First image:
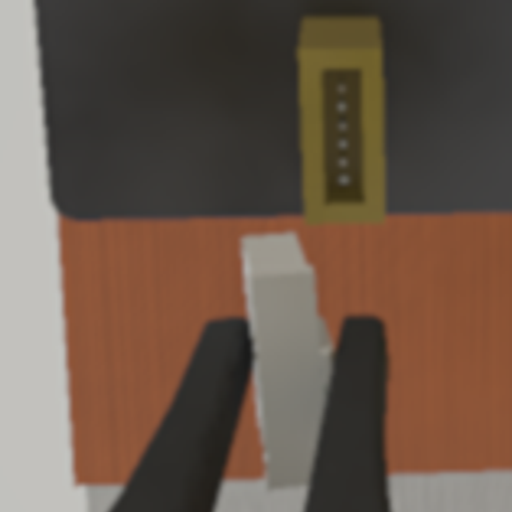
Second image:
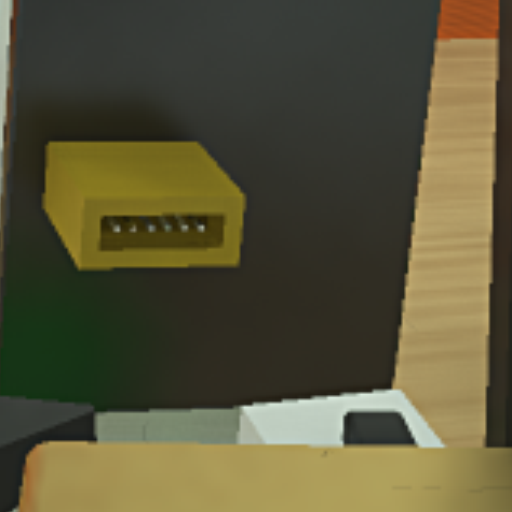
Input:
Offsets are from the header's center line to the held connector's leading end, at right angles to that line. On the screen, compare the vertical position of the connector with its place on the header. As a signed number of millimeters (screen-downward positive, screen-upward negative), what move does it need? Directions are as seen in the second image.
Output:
+7 mm
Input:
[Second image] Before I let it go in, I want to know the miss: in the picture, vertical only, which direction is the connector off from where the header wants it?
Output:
Up
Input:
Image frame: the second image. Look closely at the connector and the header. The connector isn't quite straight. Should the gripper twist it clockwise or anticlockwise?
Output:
clockwise
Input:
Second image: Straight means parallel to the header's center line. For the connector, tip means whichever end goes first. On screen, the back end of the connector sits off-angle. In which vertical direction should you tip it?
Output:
Up
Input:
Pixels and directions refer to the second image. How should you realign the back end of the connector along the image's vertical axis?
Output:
Tilt it up
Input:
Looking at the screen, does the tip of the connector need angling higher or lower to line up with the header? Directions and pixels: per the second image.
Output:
Lower
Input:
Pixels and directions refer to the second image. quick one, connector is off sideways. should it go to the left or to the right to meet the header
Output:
to the right
